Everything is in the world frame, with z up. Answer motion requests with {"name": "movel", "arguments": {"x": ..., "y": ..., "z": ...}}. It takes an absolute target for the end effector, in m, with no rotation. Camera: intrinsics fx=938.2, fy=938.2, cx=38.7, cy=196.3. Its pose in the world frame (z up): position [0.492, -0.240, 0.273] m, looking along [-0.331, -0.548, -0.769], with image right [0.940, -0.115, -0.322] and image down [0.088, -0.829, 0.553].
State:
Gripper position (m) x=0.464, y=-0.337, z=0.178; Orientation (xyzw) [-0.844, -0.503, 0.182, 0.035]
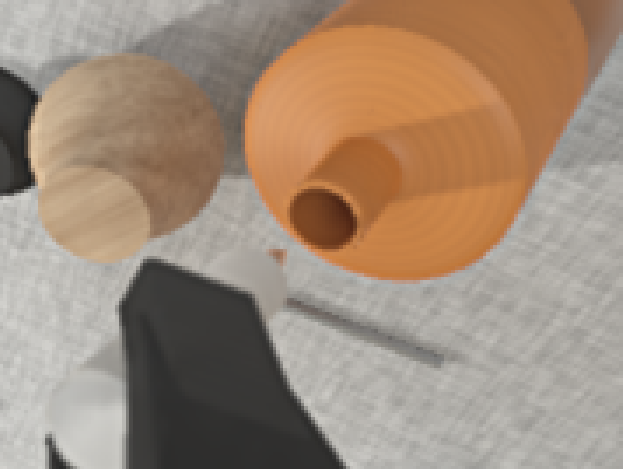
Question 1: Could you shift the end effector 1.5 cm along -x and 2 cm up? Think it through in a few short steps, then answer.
Now at x=0.464, y=-0.337, z=0.178
Move by x=-0.015, y=0.000, z=0.020
x: 0.464 - 0.015 = 0.449
y: -0.337 + 0.000 = -0.337
z: 0.178 + 0.020 = 0.198
So: {"name": "movel", "arguments": {"x": 0.449, "y": -0.337, "z": 0.198}}
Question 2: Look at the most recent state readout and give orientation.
[-0.844, -0.503, 0.182, 0.035]
